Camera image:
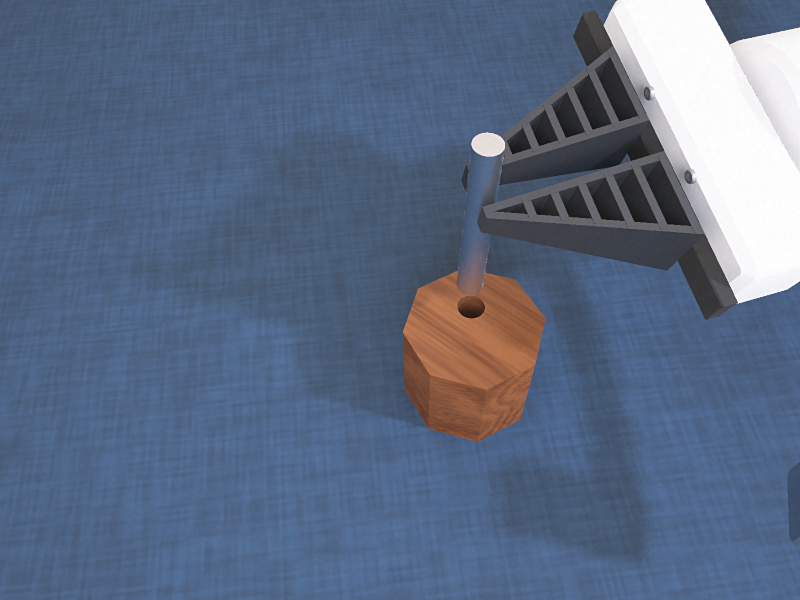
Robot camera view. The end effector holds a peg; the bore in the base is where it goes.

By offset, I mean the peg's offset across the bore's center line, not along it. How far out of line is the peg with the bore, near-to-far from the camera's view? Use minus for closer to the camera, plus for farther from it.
-2.4 mm
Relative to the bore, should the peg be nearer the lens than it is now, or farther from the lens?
Farther
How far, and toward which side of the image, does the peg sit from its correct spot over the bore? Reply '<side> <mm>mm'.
left 1.5mm
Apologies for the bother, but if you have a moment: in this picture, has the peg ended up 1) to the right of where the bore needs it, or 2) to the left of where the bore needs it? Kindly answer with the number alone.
2
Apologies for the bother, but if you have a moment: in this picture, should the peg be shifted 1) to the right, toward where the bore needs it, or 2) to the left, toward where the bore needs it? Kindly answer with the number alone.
1
